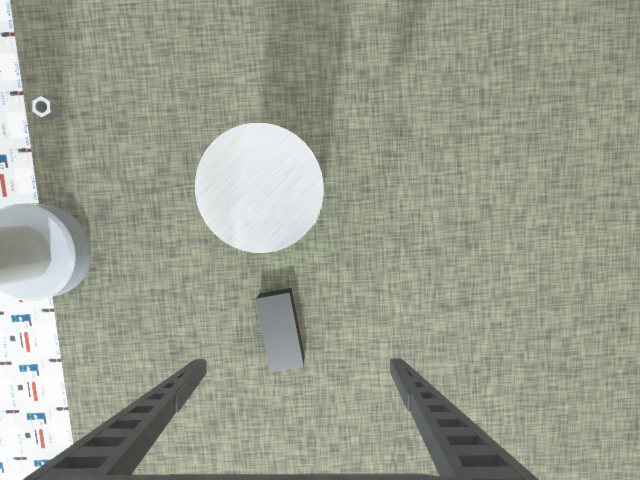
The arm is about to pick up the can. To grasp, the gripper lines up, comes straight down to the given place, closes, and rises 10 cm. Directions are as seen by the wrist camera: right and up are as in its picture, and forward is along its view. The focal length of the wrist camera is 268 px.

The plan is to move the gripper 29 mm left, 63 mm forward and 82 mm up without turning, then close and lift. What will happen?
It's held firmly, and lifts cleanly.
